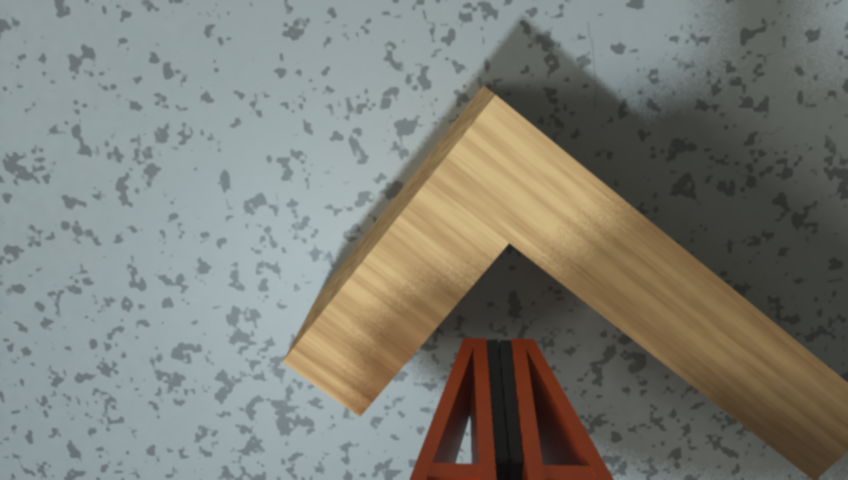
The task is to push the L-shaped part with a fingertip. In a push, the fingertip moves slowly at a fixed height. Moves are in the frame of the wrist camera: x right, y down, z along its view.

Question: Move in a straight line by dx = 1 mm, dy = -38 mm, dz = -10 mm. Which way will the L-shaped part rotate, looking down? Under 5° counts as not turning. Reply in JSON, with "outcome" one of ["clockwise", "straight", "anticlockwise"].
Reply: {"outcome": "clockwise"}

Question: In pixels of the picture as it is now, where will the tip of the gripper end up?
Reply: [507, 161]

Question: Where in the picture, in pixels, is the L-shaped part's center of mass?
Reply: [561, 271]

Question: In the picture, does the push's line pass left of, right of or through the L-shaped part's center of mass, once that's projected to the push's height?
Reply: Left of it

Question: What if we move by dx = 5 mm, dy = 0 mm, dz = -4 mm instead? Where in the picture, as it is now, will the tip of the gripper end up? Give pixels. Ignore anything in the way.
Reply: [526, 375]

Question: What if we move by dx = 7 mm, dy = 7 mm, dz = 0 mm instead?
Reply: [533, 414]
